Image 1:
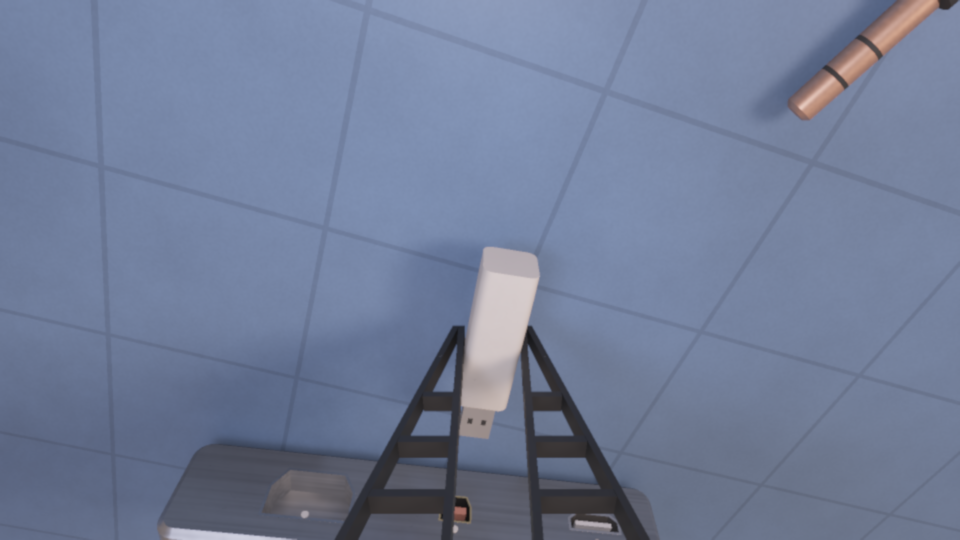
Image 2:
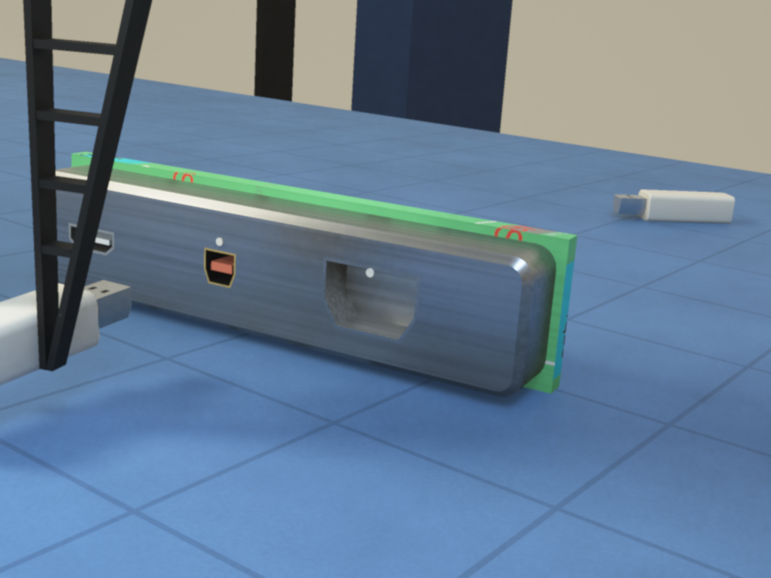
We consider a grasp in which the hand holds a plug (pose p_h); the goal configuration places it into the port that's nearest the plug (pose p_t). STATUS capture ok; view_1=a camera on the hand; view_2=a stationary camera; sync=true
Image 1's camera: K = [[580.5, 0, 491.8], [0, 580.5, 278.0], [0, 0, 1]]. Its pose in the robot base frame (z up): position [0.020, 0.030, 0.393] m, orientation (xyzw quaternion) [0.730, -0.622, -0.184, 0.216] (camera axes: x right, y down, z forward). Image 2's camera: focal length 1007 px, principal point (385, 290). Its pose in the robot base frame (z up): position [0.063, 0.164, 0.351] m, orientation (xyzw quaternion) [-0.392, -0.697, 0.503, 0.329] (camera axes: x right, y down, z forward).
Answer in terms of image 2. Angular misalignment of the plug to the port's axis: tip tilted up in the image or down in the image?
Up

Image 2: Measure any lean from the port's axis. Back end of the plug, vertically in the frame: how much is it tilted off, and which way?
2°, down

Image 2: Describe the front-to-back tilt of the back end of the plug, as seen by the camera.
Leaning away from the camera

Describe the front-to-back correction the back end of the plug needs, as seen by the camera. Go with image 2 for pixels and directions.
Leaning toward the camera

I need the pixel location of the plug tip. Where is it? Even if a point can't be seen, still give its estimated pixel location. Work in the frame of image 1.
(473, 427)

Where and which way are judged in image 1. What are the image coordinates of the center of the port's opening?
(455, 508)

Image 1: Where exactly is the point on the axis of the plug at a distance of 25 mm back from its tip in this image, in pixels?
(490, 353)

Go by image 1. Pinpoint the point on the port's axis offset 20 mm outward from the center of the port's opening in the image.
(464, 464)

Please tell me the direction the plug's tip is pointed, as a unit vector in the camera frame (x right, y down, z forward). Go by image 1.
[-0.18, 0.85, 0.49]

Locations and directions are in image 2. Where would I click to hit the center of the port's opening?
(219, 268)

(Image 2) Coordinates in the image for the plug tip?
(118, 298)

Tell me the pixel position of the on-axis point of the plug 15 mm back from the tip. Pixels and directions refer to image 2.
(66, 318)

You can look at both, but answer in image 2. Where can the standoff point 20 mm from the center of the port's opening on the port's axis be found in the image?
(166, 285)

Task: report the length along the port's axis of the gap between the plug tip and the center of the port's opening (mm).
35.5

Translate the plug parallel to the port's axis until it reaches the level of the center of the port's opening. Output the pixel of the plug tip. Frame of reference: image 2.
(218, 267)

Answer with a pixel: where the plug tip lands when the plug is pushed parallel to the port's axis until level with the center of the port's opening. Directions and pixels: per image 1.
(456, 509)
